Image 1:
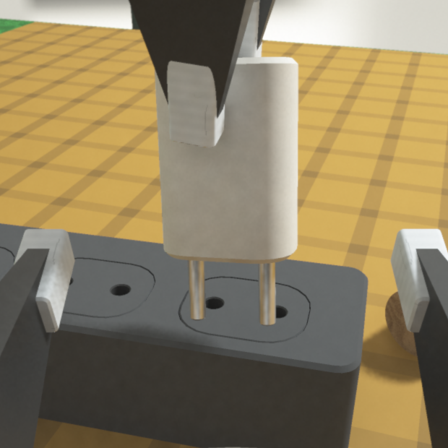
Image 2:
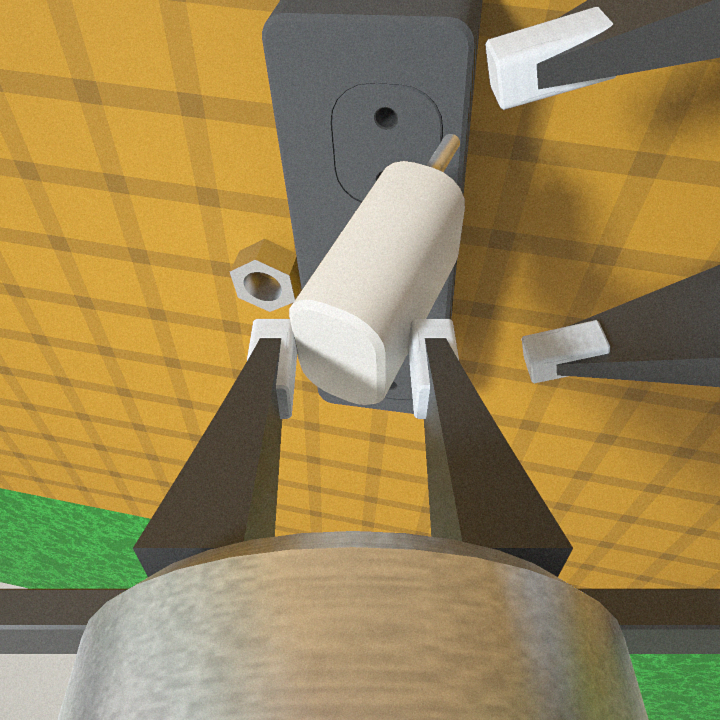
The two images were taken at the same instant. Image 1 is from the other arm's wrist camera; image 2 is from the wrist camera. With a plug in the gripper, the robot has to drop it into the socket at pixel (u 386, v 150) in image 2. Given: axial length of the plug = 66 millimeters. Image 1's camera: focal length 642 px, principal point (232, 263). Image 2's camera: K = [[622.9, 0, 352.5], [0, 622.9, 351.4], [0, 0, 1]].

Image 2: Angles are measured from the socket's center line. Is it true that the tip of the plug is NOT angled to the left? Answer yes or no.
yes

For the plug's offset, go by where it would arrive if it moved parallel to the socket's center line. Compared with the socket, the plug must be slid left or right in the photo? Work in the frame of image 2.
Left

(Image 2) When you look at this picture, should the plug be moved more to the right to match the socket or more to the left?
left

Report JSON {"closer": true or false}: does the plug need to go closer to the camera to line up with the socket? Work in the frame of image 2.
{"closer": false}

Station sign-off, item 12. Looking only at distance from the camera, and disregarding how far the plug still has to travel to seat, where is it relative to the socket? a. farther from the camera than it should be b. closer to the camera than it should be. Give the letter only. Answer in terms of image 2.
b

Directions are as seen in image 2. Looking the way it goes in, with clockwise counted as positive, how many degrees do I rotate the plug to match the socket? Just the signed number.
-2.7

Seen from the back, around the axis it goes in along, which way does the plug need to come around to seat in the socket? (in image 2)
Counterclockwise

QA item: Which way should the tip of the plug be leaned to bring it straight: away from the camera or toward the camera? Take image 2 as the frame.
The tip should be leaned 8.0° away from the camera.

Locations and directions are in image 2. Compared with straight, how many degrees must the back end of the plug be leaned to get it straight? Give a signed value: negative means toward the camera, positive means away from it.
-8.0°
